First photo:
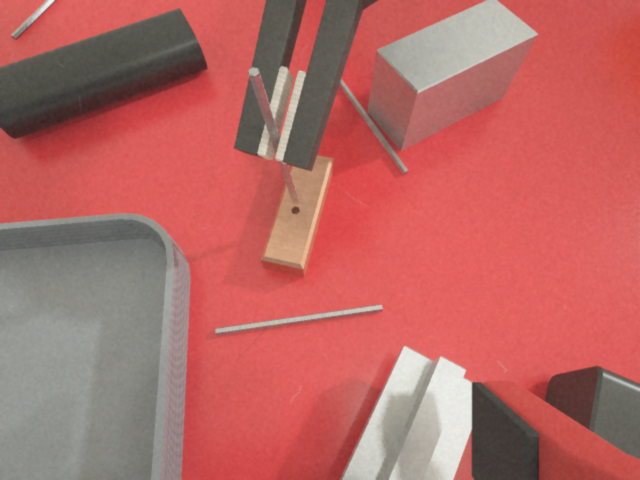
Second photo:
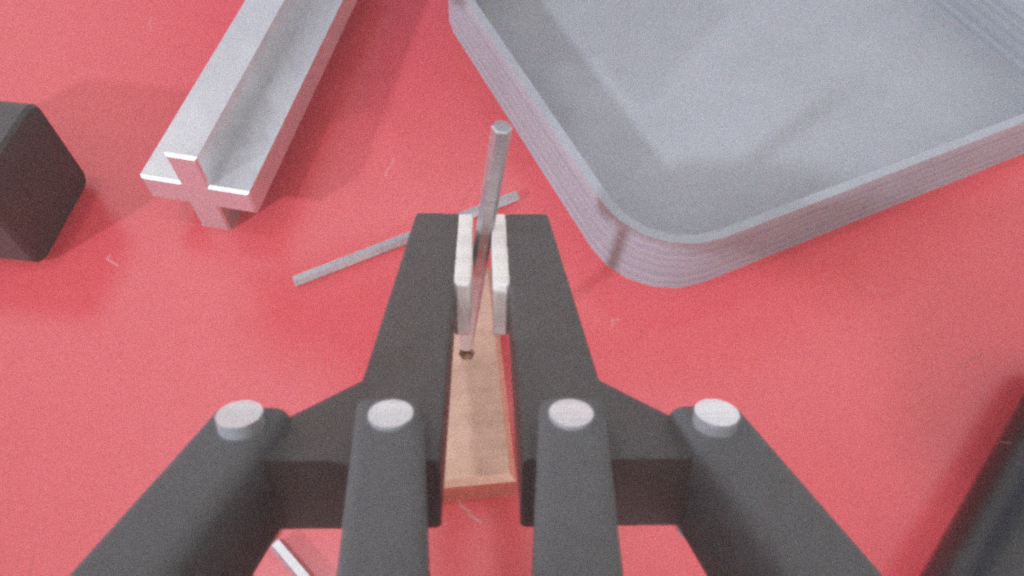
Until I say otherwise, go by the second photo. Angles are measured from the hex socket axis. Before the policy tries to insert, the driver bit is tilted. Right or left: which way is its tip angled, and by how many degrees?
Left, 6 degrees
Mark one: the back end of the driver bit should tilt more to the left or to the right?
left
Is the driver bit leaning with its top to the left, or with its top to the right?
Top to the right
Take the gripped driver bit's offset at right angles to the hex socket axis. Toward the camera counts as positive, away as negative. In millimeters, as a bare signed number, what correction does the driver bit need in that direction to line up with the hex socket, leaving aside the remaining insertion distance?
-1.0
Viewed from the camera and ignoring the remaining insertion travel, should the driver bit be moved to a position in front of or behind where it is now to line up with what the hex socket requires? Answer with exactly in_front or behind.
behind
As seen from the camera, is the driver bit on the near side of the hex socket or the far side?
near
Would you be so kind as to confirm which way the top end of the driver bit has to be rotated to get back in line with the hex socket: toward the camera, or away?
Toward
